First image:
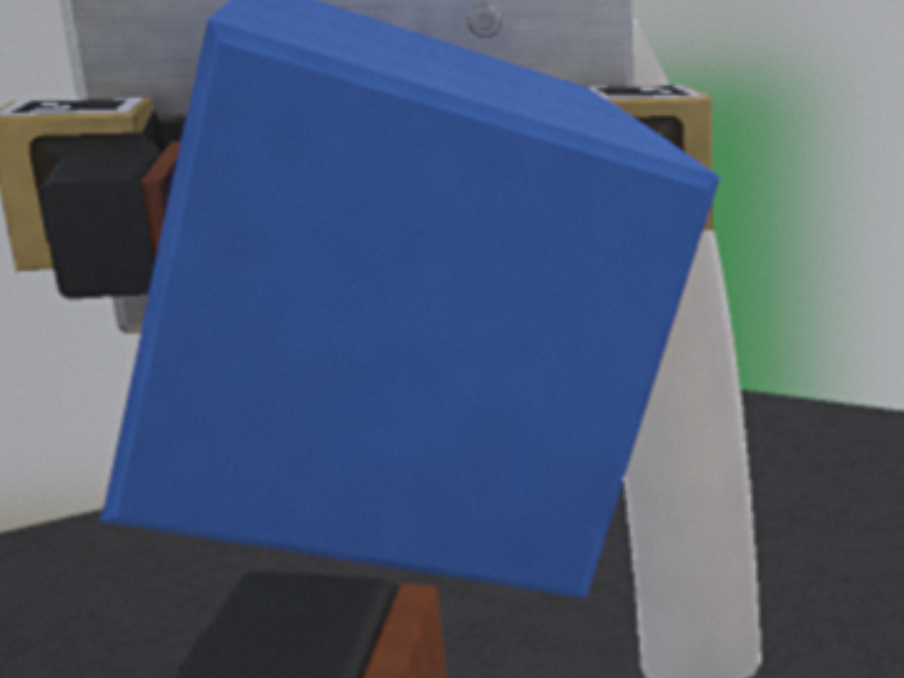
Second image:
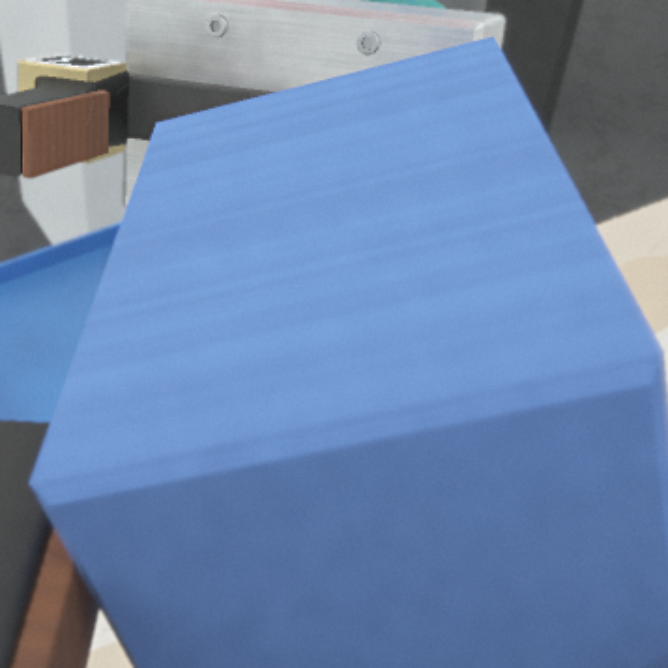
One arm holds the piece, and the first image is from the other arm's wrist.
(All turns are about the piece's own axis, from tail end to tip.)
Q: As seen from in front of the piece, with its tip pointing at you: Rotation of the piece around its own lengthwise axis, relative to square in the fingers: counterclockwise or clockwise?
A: Clockwise

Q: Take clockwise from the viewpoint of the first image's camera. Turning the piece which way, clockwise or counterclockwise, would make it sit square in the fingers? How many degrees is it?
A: Counterclockwise, 19 degrees

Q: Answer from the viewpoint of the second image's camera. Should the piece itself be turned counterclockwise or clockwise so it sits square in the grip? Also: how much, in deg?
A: Clockwise, 19 degrees

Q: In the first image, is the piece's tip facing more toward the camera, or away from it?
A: Toward
